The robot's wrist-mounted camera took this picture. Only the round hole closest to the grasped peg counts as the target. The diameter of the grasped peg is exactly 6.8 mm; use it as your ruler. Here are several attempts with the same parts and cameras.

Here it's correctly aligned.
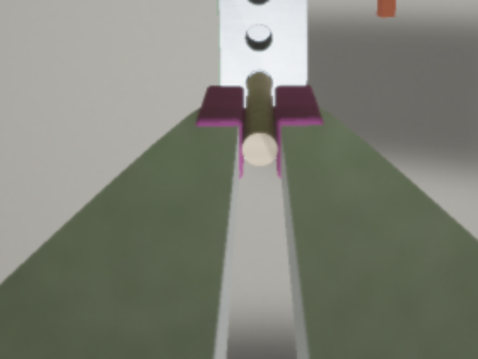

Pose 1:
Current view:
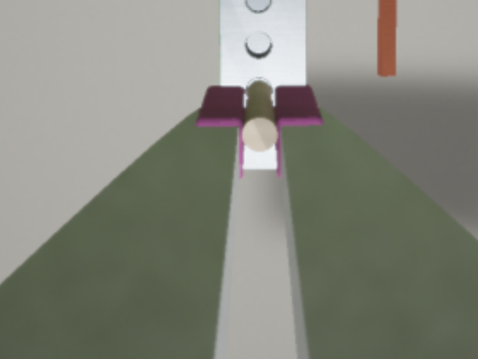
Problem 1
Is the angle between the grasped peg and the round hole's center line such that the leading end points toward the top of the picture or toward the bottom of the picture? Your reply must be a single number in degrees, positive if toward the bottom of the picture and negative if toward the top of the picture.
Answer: 0

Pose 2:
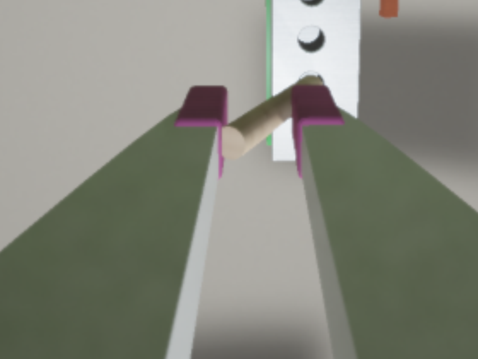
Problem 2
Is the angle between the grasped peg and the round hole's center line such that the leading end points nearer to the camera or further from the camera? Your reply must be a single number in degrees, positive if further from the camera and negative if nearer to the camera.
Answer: 9
